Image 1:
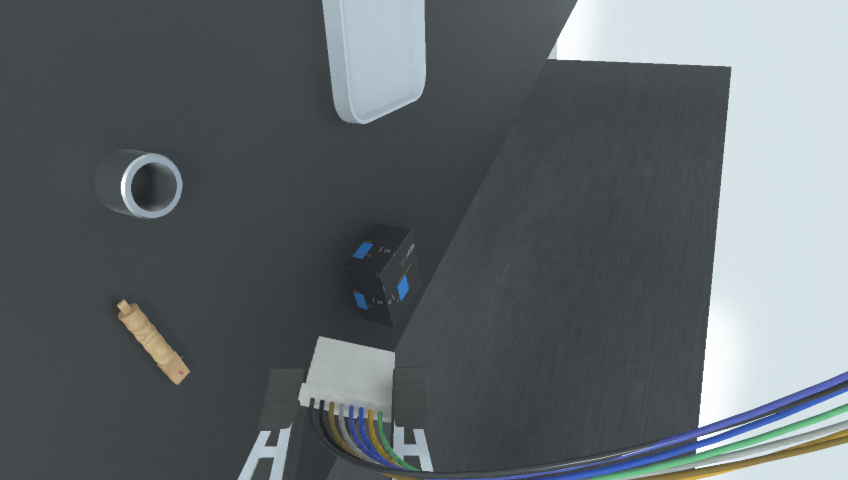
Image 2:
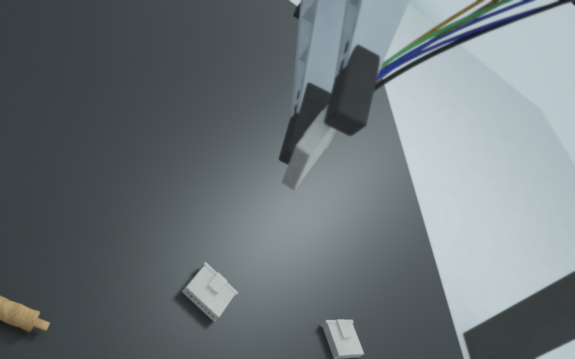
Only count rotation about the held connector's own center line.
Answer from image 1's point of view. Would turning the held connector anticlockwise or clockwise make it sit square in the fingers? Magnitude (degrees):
Anticlockwise, 16 deg
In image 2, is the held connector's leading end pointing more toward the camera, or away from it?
Toward
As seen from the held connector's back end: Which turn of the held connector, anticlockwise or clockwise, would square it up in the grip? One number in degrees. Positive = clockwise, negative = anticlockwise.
-16
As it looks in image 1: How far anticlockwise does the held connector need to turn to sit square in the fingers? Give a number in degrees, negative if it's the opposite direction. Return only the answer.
16
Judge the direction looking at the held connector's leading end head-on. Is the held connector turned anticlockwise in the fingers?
Yes
